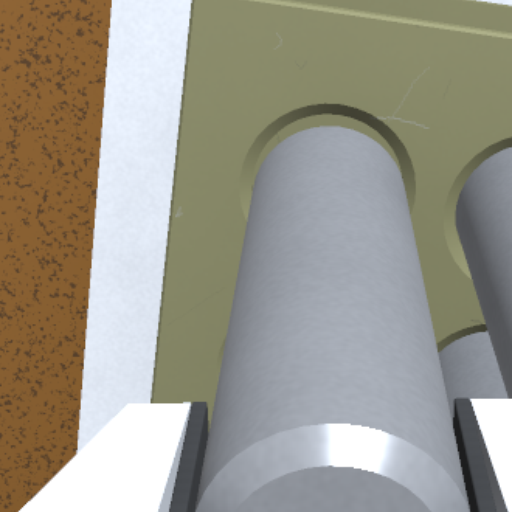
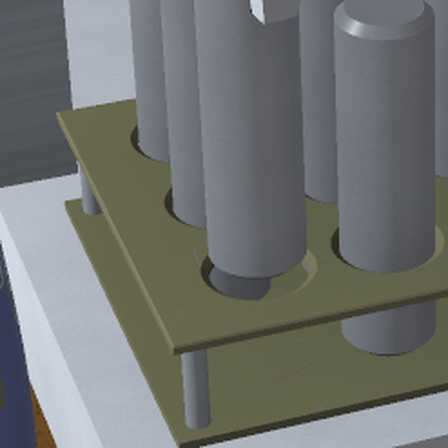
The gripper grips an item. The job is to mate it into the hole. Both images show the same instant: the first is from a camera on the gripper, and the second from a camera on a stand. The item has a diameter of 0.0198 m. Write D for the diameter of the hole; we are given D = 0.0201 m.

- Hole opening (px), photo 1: (327, 189)
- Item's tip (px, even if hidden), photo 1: (328, 195)
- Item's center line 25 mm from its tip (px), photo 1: (329, 267)
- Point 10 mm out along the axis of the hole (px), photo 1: (327, 215)
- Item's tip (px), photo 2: (258, 258)
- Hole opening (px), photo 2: (259, 267)
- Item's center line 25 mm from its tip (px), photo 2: (253, 153)
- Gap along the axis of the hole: 2.3 mm
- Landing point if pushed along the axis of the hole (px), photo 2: (258, 267)
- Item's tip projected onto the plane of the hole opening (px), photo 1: (328, 189)
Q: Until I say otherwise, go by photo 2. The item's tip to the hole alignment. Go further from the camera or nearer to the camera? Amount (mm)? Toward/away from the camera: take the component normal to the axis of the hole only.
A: 0.1 mm nearer
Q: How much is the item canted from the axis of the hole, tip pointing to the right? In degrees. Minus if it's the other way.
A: 0.0
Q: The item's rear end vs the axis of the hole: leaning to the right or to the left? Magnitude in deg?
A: 0.0°
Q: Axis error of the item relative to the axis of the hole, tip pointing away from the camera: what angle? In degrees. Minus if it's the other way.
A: 0.1
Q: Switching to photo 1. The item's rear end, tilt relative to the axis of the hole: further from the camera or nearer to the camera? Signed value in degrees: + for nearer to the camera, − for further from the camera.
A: 0.0
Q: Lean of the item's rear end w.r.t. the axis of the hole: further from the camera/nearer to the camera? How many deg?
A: 0.0°
